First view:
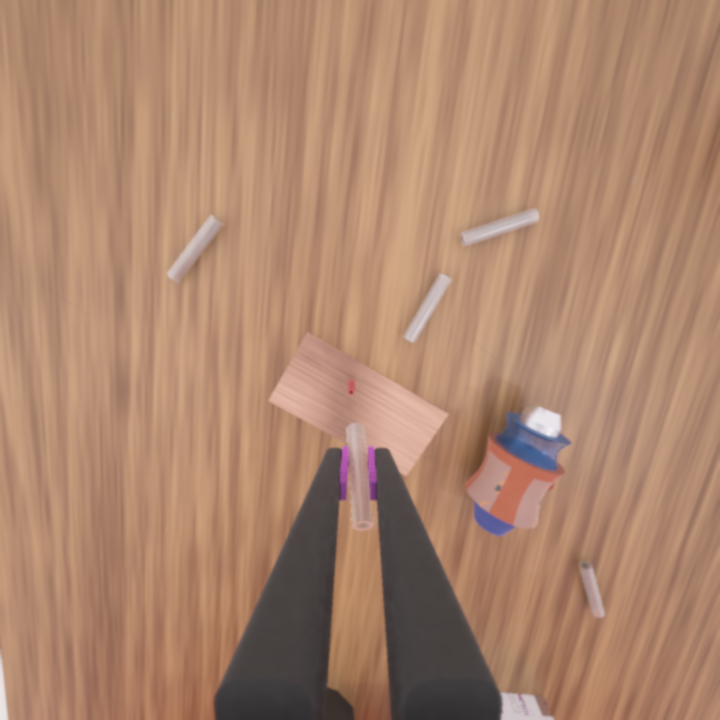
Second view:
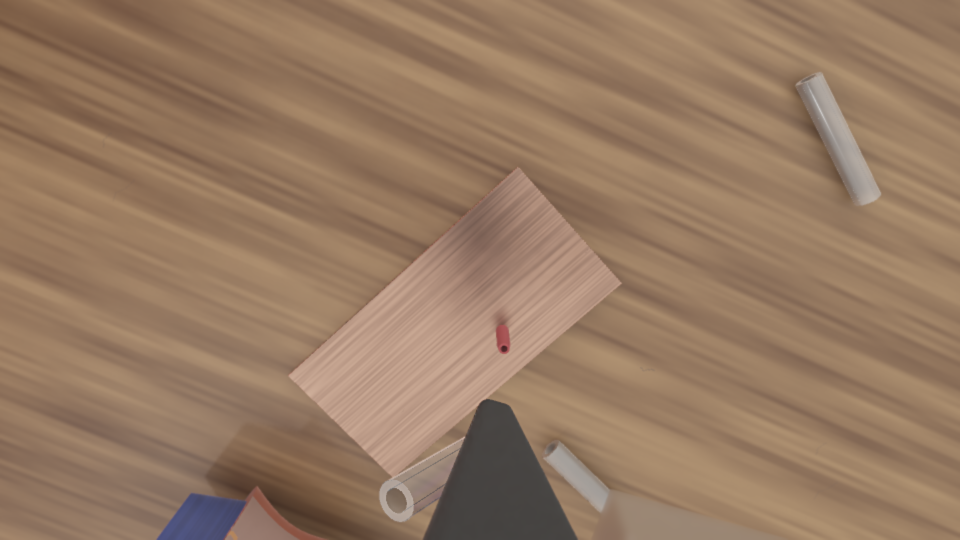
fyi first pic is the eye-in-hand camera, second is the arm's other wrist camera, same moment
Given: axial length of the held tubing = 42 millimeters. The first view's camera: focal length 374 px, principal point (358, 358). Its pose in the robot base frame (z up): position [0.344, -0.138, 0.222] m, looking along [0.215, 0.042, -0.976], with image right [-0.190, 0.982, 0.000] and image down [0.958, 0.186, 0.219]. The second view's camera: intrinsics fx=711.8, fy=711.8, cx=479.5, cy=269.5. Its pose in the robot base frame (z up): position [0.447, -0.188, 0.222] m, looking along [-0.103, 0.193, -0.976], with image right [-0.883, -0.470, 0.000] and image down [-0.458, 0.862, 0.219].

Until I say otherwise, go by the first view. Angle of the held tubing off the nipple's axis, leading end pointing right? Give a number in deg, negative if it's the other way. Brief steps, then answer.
Leading end at (355, 427)
30 mm back along its center line: (360, 493)
If it were straight, that would be at (354, 461)
The difference has a component of 7.4 px right
At about 2.74 px/mm, that's 7.4 / 2.74 = 2.7 mm
Its back end leans asin(2.7 / 30) = 5° that way, so its leading end points left
Final answer: -5

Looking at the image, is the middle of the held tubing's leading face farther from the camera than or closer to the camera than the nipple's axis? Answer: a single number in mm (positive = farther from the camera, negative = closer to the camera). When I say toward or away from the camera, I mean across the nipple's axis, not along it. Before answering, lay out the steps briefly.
The first view: leading end at (355, 427), nipple at (351, 392)
The second view: leading end at (508, 431), nipple at (504, 348)
Let g be the gap along the axis, d the offset away from the first view's camera, and s the offset to the right in the first view
s ≈ 2.8 mm
In the first view it looks 15.2 mm out along the axis: 0.31 g + 0.95 d - 0.02 s = 15.2
In the second view it looks 18.9 mm out along the axis: 0.33 g - 0.4 d + 0.86 s = 18.9
Solving: g = 49.8 mm, d = -0.2 mm
Final answer: -0.2

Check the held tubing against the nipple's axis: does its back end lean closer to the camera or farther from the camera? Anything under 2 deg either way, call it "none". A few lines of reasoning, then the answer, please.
If it were straight, the held tubing would be seen about 23° from end-on
It's seen about 54° from end-on
Its back end leans 54 - 23 = 31° farther from the camera, so its leading end points closer to the camera
Final answer: farther

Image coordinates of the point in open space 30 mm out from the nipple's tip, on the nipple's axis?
(350, 411)

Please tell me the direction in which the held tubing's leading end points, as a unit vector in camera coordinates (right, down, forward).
[-0.07, -0.69, 0.72]

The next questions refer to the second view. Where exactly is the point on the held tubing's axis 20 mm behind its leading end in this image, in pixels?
(461, 460)

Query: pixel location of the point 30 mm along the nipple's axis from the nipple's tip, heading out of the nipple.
(507, 386)

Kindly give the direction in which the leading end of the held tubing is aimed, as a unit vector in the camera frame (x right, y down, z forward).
[0.52, -0.10, 0.85]

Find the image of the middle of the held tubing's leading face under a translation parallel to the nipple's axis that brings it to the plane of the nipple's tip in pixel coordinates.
(501, 357)

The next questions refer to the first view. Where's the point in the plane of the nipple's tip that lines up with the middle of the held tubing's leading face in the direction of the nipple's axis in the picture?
(356, 392)

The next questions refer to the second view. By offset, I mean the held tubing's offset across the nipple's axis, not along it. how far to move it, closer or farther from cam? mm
closer, 2.6 mm

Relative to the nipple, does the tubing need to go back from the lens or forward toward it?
Forward toward the lens, 2.6 mm.
